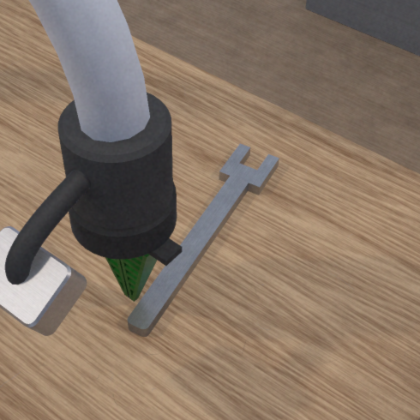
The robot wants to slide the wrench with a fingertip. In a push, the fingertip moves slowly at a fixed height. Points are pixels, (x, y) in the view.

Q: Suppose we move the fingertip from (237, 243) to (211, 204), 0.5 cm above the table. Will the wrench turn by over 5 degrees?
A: Yes

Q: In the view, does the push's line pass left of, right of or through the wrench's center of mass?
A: Right of it

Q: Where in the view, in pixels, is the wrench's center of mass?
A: (209, 225)

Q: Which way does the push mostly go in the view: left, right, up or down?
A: up
